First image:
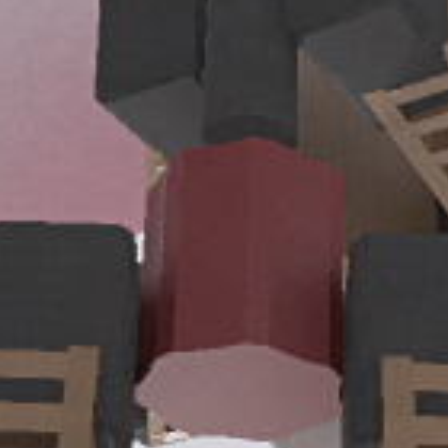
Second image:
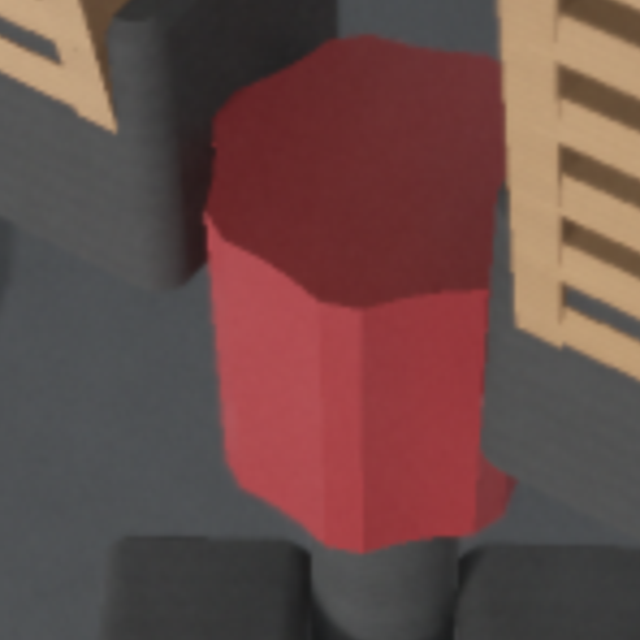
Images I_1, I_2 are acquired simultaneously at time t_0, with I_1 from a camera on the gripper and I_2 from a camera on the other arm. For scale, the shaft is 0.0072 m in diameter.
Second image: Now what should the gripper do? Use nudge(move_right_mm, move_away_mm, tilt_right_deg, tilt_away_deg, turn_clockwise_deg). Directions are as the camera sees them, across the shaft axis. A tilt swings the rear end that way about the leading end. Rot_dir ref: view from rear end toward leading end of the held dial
nudge(0.1, 0.1, 0, 0, 0)

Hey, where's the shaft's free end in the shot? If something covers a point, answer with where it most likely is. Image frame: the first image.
[248, 158]

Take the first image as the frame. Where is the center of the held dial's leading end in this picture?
[247, 192]

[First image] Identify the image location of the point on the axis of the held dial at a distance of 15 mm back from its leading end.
[240, 375]

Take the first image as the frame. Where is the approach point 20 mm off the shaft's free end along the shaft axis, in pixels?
[241, 401]

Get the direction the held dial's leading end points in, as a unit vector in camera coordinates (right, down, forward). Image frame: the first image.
[0.05, -0.83, 0.55]

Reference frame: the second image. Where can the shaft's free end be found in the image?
[386, 459]

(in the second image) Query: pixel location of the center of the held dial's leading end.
[385, 421]

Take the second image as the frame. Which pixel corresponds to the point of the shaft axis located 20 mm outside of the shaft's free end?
[390, 156]

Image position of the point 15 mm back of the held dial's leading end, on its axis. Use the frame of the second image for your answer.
[386, 192]

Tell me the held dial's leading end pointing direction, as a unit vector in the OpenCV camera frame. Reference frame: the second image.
[0.01, 0.57, 0.82]

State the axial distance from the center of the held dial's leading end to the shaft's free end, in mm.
3.0 mm

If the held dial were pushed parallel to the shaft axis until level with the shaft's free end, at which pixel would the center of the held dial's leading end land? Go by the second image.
[384, 460]

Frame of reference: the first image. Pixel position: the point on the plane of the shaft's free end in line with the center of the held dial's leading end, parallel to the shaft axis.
[248, 159]
